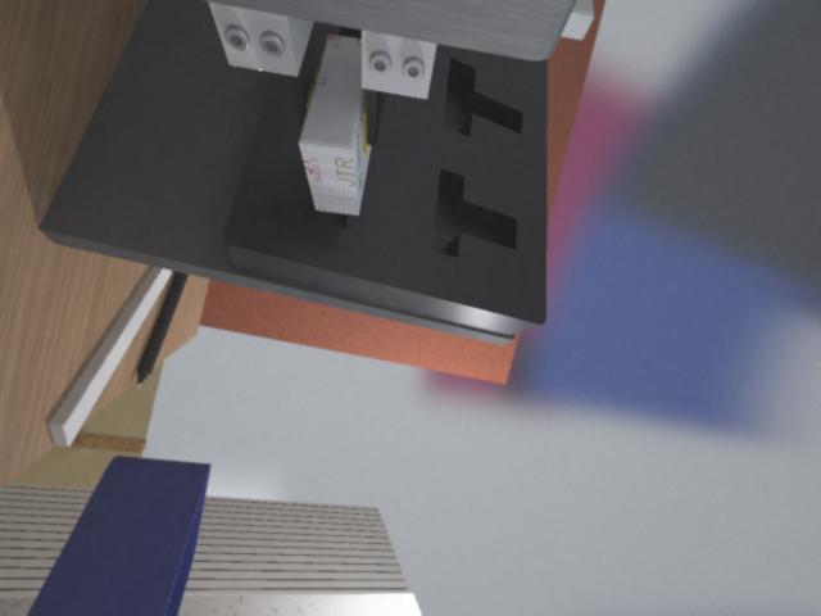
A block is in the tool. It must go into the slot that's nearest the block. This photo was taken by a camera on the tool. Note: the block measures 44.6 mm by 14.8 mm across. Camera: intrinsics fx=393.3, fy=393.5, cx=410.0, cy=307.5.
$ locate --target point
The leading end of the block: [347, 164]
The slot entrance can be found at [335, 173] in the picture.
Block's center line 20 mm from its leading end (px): [342, 120]
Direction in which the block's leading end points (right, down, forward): [-0.07, 0.37, 0.93]
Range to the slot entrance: 17.2 cm
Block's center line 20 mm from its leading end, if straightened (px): [361, 127]
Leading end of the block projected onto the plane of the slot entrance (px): [339, 186]
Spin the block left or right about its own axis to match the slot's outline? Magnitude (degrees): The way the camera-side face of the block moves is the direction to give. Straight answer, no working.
0°
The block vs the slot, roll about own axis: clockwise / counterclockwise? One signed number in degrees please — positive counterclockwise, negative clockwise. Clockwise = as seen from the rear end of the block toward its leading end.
0
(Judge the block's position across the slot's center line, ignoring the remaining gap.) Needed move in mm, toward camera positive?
-5 mm
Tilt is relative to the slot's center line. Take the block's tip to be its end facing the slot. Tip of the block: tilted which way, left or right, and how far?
18° to the right
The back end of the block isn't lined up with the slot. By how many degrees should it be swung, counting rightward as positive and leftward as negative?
+18°
